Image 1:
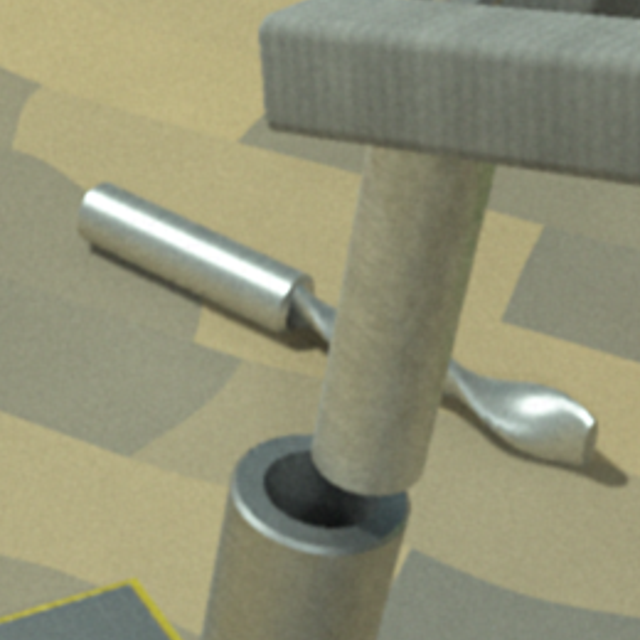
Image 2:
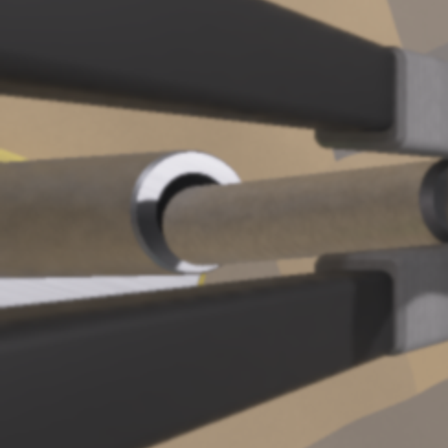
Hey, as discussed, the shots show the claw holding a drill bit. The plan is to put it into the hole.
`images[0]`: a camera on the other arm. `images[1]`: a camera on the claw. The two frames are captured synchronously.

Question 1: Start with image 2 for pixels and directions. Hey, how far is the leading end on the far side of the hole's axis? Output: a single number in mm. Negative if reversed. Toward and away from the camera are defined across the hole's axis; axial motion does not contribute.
-2.5

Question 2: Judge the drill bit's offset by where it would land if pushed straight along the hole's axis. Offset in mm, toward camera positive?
2.5 mm

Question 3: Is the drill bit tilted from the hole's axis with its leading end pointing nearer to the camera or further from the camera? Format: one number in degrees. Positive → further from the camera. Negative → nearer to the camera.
0

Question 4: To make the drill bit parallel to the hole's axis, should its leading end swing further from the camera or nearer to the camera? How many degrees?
0 deg

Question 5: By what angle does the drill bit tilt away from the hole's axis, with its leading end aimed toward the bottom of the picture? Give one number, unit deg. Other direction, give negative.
3

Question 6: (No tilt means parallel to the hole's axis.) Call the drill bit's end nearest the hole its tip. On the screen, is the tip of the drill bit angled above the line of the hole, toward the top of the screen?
No
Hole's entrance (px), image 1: (321, 489)
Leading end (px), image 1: (366, 464)
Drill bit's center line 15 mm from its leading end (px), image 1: (399, 310)
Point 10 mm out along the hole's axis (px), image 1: (344, 388)
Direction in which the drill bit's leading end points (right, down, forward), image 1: [-0.12, 0.77, 0.63]
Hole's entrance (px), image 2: (195, 212)
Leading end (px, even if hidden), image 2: (195, 227)
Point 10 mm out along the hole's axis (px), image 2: (263, 209)
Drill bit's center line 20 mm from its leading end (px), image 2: (338, 213)
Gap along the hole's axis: 3.0 mm
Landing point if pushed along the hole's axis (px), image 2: (175, 227)
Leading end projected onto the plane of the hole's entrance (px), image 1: (359, 494)
